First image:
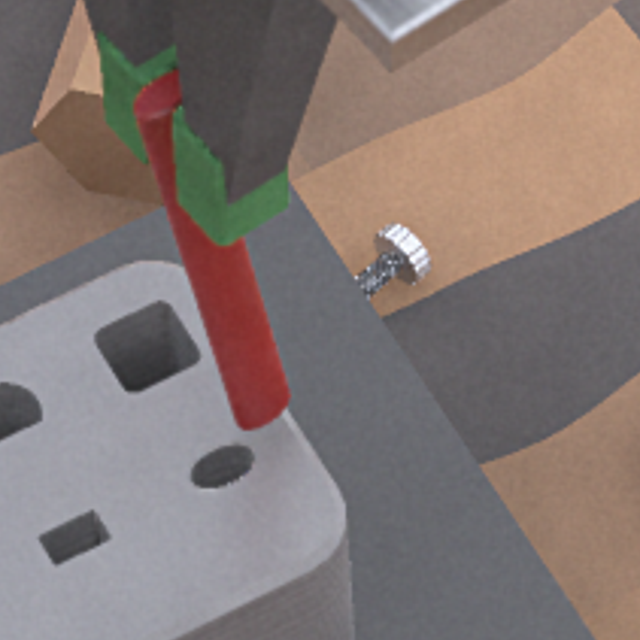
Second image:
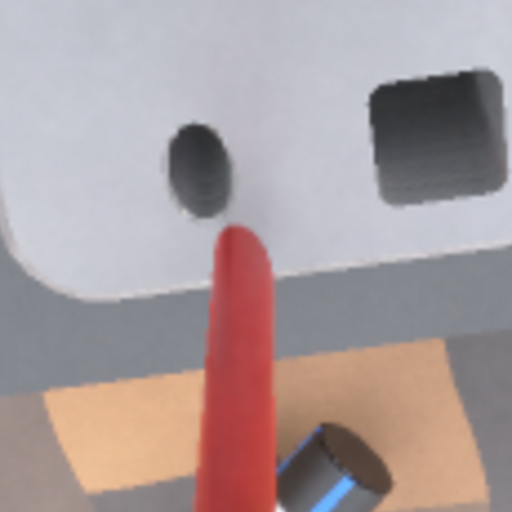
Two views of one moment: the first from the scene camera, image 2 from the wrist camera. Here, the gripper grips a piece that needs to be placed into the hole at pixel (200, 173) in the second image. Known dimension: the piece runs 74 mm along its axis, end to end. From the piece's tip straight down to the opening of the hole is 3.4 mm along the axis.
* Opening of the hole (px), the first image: [222, 464]
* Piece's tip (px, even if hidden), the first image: [263, 409]
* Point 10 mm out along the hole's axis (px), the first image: [217, 423]
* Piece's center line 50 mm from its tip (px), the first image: [198, 203]
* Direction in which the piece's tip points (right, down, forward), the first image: [0.17, 0.39, 0.91]
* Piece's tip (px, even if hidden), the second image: [244, 266]
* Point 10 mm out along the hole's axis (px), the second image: [198, 223]
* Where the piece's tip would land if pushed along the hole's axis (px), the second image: [243, 249]
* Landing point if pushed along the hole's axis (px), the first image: [264, 423]
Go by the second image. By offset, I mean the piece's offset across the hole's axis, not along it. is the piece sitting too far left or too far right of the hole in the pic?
too far right
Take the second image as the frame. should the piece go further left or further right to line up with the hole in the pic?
further left
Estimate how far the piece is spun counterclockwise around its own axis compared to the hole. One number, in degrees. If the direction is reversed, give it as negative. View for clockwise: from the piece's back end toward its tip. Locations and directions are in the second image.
+8.4
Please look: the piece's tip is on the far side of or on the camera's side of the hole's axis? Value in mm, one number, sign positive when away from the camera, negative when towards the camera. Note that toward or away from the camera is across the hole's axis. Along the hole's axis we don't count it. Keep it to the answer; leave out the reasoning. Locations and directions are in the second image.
+7.0
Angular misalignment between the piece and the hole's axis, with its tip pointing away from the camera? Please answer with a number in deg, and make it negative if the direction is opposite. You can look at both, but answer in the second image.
+6.2
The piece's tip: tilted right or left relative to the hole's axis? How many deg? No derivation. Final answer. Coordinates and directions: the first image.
Right, 5.9 degrees
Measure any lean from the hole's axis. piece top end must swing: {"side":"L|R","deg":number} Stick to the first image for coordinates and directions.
{"side":"R","deg":5.9}
